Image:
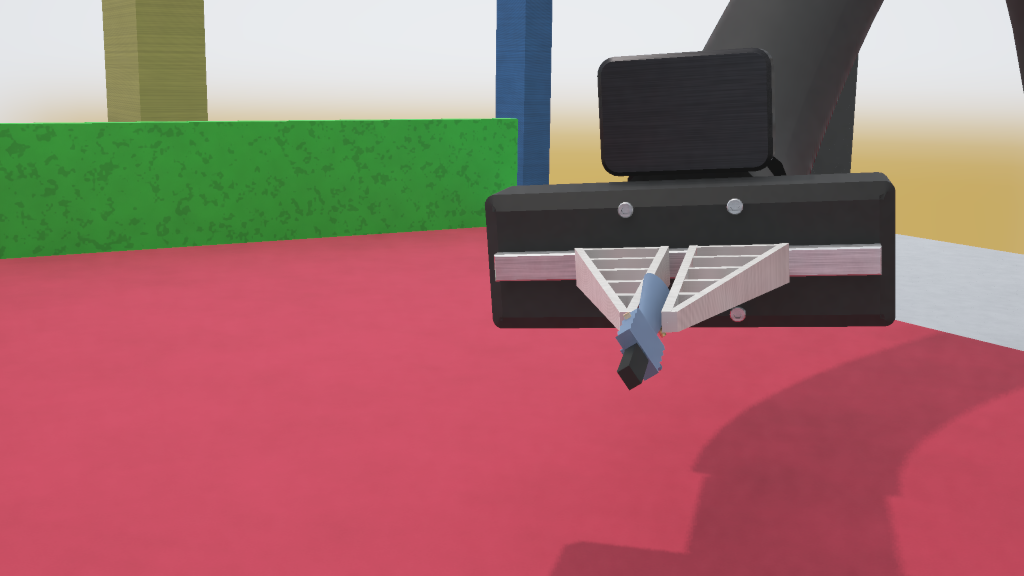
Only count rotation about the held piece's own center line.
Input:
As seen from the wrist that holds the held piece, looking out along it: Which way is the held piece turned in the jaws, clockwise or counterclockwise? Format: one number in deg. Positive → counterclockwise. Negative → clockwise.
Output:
-31
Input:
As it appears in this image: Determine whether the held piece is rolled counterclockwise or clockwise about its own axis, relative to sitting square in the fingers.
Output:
counterclockwise
